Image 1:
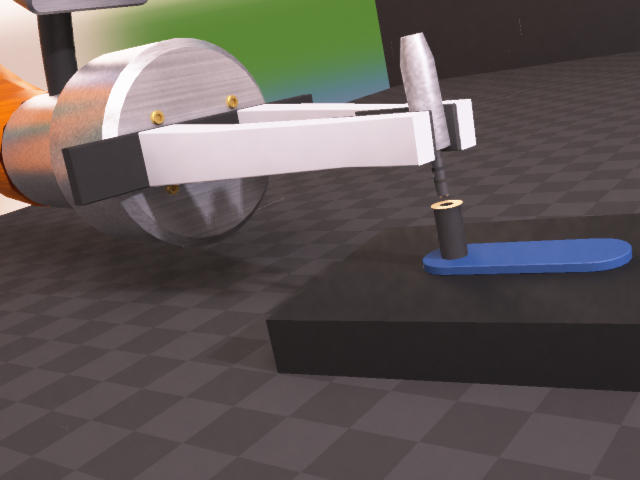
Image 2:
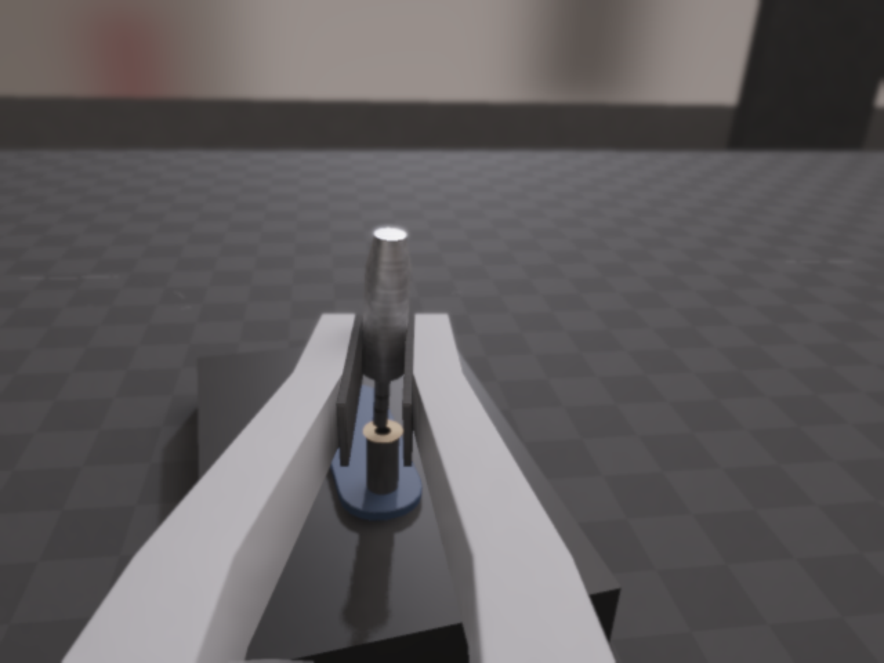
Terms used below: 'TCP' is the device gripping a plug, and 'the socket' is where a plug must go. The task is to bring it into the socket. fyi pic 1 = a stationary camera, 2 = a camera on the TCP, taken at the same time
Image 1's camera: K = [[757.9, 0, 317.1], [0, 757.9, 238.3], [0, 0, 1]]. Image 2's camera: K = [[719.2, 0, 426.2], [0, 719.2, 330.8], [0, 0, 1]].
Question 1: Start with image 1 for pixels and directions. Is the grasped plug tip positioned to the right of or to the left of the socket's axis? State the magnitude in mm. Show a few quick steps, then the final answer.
Leading end at [443, 196], socket at [446, 204]
Gap along the axis ≈ 2.2 mm
Pushed straight in, it lands at [444, 203]
Its miss has a component of 1.7 px left
Scale that way ≈ 3.65 px/mm
Offset = 1.7 / 3.65 = 0.5 mm
Answer: Left, 0.5 mm
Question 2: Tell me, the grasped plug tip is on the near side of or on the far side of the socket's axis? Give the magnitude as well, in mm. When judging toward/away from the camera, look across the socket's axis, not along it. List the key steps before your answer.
Image 1: leading end at [443, 196], socket at [446, 204]
Image 2: leading end at [380, 425], socket at [382, 430]
Let g be the gap along the axis, d the offset away from image 1's camera, and s the offset to the right in image 1
s ≈ -0.5 mm
In image 1 it looks 2.4 mm out along the axis: 0.97 g + 0.24 d = 2.4
In image 2 it looks -0.6 mm across the axis (right is positive): -0.82 d - 0.57 s = -0.6
Solving: g = 2.2 mm, d = 1.1 mm
Answer: Far side, 1.1 mm
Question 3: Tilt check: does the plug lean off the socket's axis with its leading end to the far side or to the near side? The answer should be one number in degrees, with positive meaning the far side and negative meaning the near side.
1
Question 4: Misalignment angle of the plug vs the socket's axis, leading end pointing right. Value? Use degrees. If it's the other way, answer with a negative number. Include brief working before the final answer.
Leading end at [443, 196]
30 mm back along its center line: [422, 89]
If it were straight, that would be at [426, 88]
The difference has a component of 4.3 px left
At about 3.79 px/mm, that's 4.3 / 3.79 = 1.1 mm
Its upper end leans asin(1.1 / 30) = 2° that way, so its leading end points right
Answer: 2
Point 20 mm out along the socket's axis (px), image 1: [435, 133]
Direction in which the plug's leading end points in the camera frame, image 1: [0.23, 0.94, 0.27]
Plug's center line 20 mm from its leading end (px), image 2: [384, 345]
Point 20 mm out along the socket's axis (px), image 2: [383, 351]
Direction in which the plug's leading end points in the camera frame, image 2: [-0.07, 0.88, 0.46]
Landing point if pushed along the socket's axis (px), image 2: [380, 433]
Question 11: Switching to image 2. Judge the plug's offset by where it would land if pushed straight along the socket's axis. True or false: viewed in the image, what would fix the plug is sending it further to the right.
True
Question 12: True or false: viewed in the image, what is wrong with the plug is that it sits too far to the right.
False
